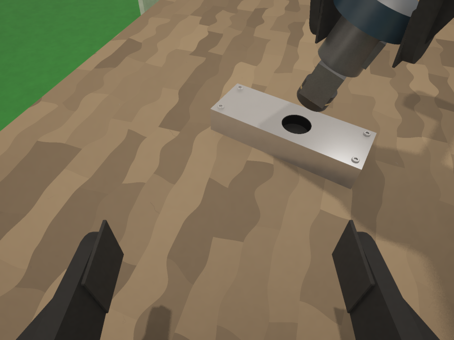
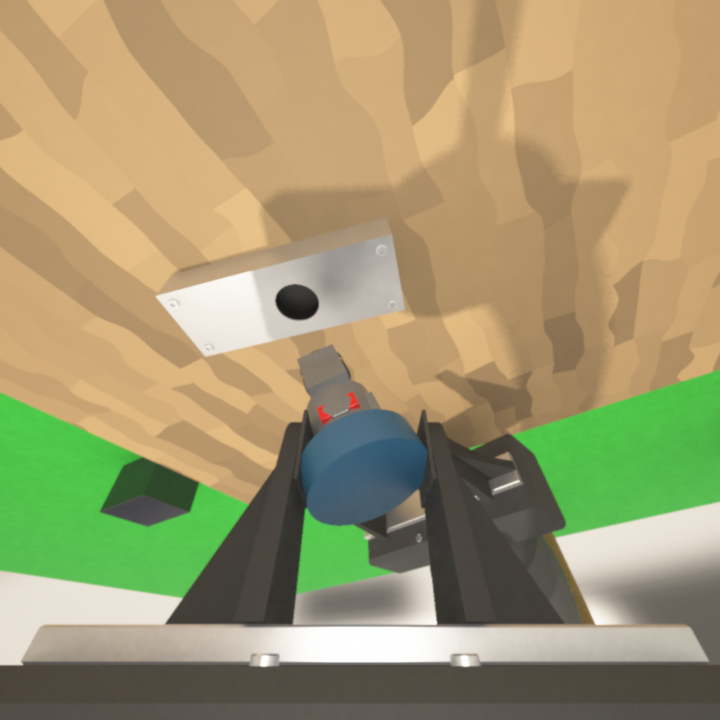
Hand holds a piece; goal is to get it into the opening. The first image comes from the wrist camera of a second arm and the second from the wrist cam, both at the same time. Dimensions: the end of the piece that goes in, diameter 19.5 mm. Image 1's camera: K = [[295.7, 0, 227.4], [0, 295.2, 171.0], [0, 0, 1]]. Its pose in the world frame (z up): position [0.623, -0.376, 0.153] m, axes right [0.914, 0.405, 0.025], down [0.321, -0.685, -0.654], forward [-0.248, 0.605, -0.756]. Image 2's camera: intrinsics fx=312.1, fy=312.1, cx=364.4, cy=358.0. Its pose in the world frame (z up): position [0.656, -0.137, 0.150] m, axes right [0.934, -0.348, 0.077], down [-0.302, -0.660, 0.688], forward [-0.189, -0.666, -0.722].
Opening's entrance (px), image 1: [296, 124]
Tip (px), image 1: [311, 100]
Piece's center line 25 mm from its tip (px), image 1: [336, 64]
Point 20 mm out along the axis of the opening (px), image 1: [302, 100]
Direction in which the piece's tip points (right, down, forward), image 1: [-0.32, 0.56, 0.77]
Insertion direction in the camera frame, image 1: [-0.02, 0.65, 0.76]
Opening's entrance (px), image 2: [297, 303]
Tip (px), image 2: [322, 366]
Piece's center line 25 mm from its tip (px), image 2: [337, 403]
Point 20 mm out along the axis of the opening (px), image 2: [293, 328]
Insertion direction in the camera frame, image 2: [-0.08, -0.69, 0.72]
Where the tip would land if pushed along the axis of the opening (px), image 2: [323, 322]
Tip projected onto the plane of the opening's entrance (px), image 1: [299, 140]

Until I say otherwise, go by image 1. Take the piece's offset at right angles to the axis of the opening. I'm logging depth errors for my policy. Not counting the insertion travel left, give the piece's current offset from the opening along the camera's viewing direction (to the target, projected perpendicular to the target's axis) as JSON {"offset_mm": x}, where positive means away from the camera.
{"offset_mm": -16.1}

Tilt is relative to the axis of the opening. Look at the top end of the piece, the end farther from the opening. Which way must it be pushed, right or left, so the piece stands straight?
Left

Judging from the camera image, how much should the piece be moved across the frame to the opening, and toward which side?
4.9 mm toward the left

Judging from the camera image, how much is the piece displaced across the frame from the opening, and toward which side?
4.9 mm toward the right
